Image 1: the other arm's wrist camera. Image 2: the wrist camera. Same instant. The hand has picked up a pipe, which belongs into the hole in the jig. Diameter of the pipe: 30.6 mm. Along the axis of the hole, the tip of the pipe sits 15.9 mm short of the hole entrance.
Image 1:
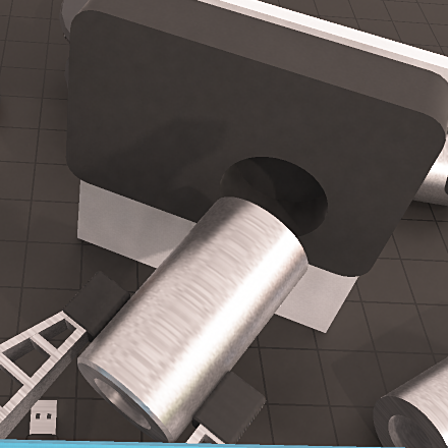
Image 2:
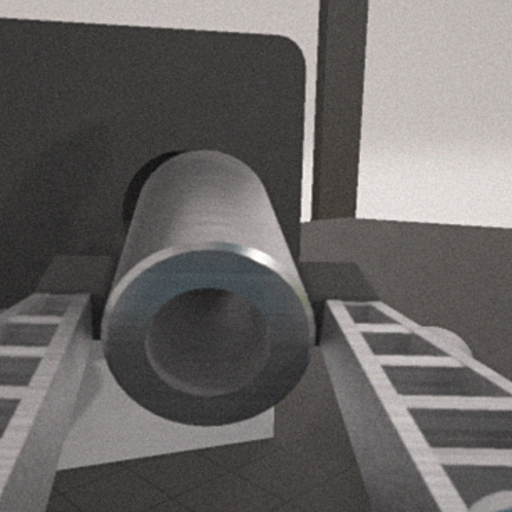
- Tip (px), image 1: [258, 238]
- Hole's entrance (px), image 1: [272, 199]
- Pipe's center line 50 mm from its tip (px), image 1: [141, 379]
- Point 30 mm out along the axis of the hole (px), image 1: [243, 276]
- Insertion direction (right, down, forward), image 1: [0.38, -0.67, 0.64]
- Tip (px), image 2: [203, 218]
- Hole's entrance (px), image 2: [182, 214]
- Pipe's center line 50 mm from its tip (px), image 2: [207, 320]
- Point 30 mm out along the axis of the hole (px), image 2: [223, 224]
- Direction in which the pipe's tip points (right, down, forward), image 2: [0.00, -0.46, 0.89]
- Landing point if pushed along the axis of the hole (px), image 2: [183, 213]
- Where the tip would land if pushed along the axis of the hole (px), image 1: [273, 199]
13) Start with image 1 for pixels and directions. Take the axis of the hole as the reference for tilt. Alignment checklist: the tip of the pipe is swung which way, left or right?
right
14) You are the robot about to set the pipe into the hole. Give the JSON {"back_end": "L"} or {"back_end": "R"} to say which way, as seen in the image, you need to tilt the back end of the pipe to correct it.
{"back_end": "R"}
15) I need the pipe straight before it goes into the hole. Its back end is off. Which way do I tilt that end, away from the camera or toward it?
Toward the camera.
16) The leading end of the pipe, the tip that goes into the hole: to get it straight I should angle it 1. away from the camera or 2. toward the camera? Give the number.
1
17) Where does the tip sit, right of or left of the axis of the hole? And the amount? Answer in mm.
Right, 0.2 mm
